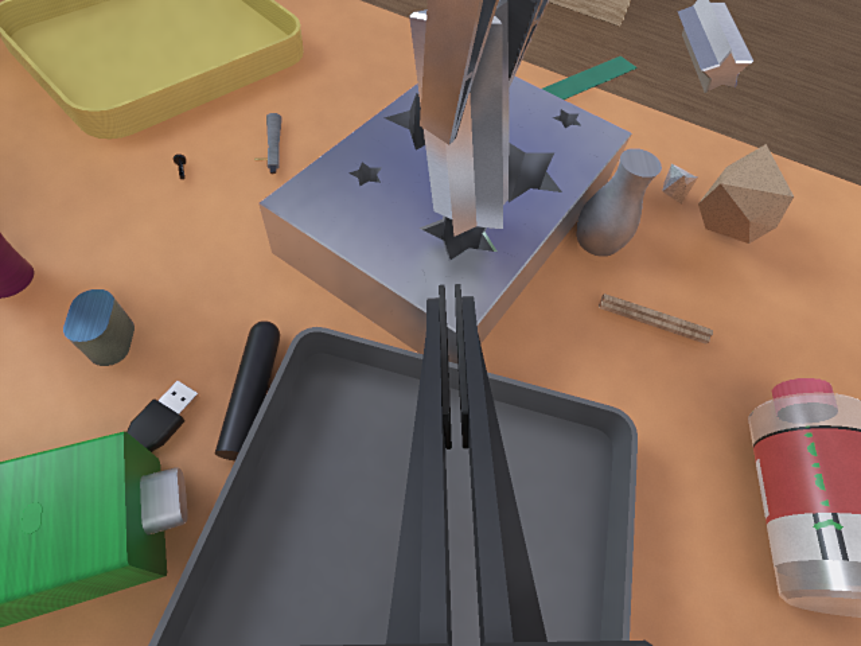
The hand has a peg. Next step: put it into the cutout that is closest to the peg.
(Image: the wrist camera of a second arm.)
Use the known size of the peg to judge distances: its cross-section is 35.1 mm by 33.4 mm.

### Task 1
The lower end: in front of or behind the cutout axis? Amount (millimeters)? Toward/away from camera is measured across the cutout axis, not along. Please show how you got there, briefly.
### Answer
Lower end at (473, 214), cutout at (461, 230)
Gap along the axis ≈ 15.1 mm
Pushed straight in, it lands at (468, 236)
Its miss has a component of 4.5 px toward the viewer
Scale that way ≈ 1.54 px/mm
Offset = 4.5 / 1.54 = 2.9 mm
Answer: 2.9 mm in front

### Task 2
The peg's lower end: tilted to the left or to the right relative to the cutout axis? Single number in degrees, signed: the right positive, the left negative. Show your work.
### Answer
Lower end at (473, 214)
50 mm back along its center line: (467, 108)
If it were straight, that would be at (494, 121)
The difference has a component of 29.9 px to the left
At about 2.62 px/mm, that's 29.9 / 2.62 = 11.4 mm
Its back end leans asin(11.4 / 50) = 13° that way, so its lower end points to the right
Answer: 13

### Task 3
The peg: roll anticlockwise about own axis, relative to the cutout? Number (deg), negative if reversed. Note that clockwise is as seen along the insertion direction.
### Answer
-12

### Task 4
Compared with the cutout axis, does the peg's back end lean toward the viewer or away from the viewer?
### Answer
Away
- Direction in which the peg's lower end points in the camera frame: [0.11, 0.66, 0.74]
